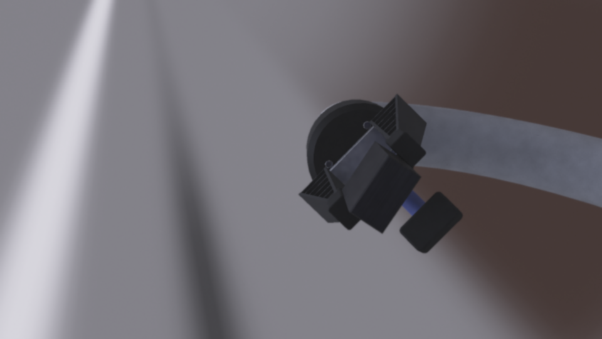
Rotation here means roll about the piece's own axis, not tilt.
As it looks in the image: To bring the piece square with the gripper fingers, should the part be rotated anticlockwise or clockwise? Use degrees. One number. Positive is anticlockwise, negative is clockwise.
-11

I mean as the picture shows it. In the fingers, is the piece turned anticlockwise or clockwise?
anticlockwise
